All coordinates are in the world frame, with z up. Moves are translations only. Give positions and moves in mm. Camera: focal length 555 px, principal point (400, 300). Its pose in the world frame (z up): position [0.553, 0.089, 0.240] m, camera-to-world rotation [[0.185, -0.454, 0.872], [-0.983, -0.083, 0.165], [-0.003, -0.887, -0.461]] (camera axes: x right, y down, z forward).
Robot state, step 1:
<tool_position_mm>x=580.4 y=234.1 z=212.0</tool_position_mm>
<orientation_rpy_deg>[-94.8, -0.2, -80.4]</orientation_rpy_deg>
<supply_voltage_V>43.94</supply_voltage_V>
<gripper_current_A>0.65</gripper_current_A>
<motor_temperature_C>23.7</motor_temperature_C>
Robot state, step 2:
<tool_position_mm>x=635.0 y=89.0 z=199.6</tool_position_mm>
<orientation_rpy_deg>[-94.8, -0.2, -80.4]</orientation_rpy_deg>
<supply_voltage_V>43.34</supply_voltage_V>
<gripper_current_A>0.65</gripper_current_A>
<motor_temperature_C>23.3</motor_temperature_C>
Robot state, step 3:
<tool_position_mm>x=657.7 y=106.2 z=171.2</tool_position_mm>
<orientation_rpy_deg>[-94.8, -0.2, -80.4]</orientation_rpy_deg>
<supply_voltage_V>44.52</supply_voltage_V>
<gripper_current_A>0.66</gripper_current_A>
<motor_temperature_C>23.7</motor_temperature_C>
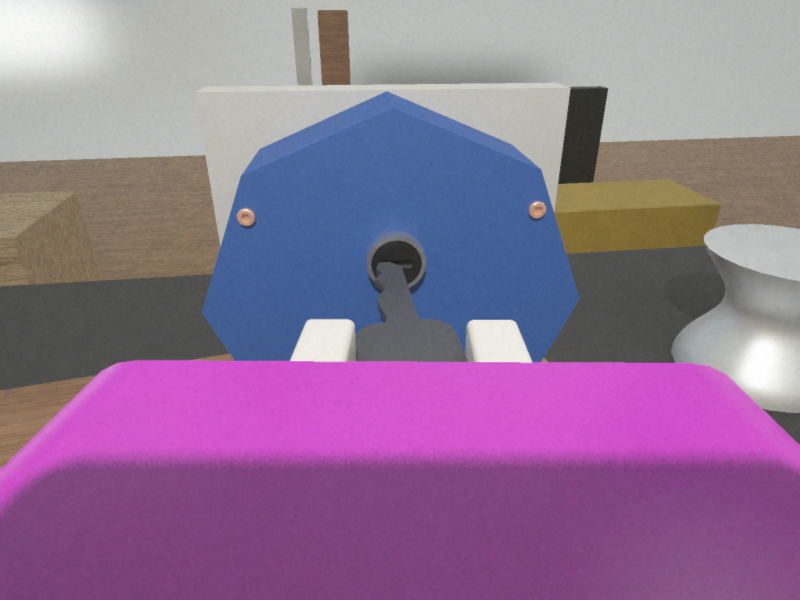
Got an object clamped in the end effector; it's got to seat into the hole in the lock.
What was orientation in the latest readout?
[-94.8, -0.2, -80.4]

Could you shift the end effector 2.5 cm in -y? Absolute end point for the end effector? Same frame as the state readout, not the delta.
x=657.7 y=81.2 z=171.2
